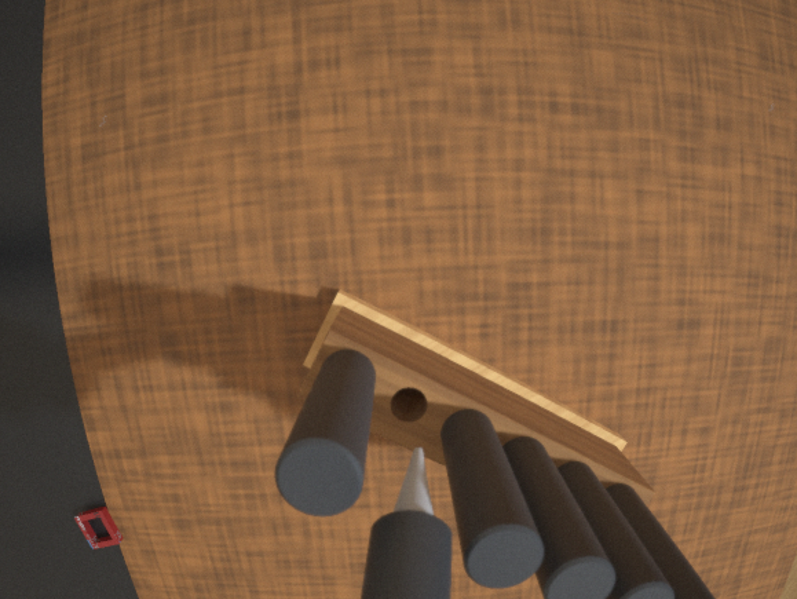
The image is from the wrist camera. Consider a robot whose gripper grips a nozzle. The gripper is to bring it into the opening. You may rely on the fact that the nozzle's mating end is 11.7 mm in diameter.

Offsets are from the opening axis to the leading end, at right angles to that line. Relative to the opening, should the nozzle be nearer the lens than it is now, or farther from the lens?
Farther
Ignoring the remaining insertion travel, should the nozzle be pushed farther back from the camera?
Yes.
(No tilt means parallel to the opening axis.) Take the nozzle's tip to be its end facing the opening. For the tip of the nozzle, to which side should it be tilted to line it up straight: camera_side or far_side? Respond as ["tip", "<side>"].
["tip", "far_side"]
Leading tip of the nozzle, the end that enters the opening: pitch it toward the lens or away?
Away
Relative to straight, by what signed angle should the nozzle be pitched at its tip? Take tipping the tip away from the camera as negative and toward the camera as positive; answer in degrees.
-19°
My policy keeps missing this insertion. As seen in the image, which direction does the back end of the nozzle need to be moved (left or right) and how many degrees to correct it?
Right, 6 degrees
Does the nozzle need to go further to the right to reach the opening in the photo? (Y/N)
N
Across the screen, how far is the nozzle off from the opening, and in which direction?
1.9 mm to the right
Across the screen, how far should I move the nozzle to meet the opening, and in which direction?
1.9 mm to the left
